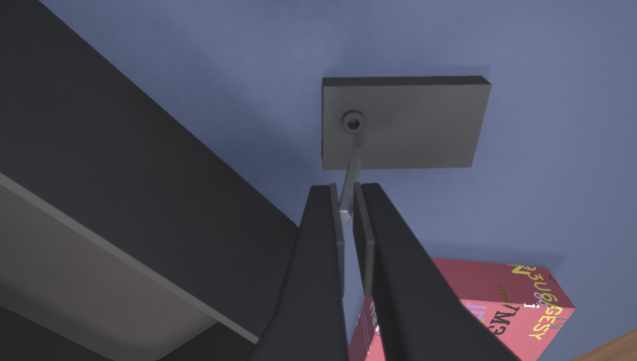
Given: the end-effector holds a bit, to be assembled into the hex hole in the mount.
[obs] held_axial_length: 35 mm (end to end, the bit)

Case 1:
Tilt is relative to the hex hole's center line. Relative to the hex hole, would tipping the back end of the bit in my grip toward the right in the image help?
Yes
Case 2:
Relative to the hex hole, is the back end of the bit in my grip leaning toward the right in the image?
No
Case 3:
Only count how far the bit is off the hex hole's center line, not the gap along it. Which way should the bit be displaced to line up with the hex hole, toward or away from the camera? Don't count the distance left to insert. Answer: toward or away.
toward
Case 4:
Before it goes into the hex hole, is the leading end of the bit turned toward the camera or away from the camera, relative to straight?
away
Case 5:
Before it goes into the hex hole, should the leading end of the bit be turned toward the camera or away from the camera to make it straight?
toward
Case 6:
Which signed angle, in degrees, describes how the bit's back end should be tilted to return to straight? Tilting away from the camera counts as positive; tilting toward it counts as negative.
+9.2°
